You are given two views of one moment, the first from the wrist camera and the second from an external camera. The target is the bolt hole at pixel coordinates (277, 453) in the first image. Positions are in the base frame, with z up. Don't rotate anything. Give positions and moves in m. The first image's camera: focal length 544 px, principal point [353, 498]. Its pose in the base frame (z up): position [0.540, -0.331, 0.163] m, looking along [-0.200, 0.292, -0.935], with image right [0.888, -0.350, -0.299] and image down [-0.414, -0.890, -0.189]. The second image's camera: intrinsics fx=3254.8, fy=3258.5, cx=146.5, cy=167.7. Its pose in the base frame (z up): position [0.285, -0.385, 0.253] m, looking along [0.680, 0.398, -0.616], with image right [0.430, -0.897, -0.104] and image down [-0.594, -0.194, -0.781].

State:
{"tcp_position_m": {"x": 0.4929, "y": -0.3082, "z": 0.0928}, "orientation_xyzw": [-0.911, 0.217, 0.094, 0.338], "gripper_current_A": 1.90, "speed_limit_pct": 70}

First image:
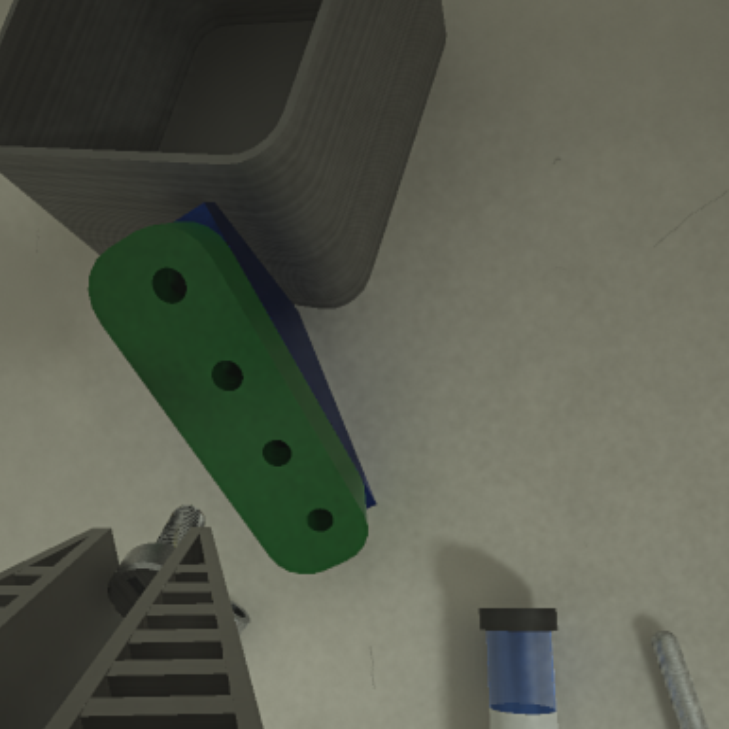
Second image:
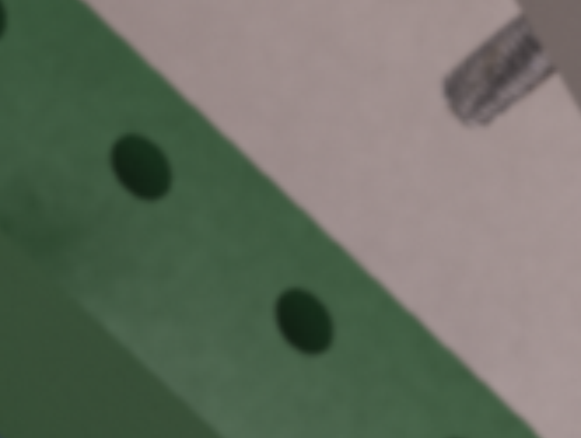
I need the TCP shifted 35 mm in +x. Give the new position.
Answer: {"x": 0.5279, "y": -0.3082, "z": 0.0928}
